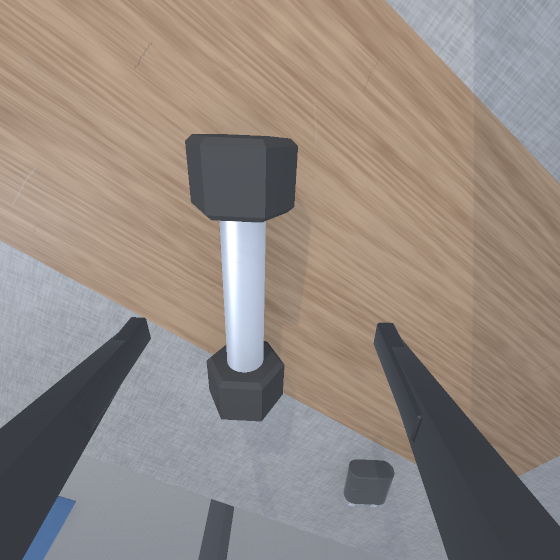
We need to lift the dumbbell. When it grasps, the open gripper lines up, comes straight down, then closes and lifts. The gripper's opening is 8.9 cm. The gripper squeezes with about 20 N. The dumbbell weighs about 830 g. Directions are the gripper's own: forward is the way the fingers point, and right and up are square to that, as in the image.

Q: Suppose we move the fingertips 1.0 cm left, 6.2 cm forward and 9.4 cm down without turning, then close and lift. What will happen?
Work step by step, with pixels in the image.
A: Open fingertips: [196, 381] and [319, 384]
Their height above the table: 1.8 cm
Way in: clear.
The fingers overlap it by 2.8 cm from their tips.
Width at the pads: 5.2 cm
Once gripped, the pads press on it head-on.
Weight: about 830 g
Center of mass: [244, 294], 7.7 cm horizontally from the middle of where it's gripped
That's more twist than the pads can resist.
Answer: It swings in the fingers, since they grip too far from its center of mass.

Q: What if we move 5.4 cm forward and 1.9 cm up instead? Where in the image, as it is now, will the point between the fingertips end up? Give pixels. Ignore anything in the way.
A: [269, 238]

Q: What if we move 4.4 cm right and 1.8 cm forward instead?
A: [362, 307]
